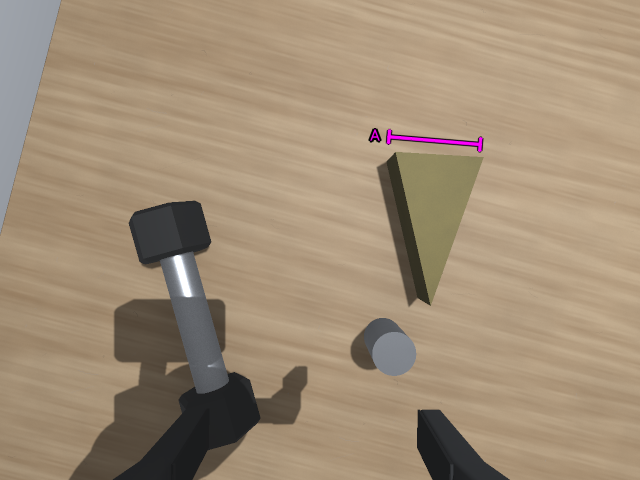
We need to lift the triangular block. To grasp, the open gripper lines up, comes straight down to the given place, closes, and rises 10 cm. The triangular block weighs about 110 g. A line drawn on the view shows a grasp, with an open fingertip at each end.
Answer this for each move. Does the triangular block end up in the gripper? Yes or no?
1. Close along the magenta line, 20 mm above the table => No
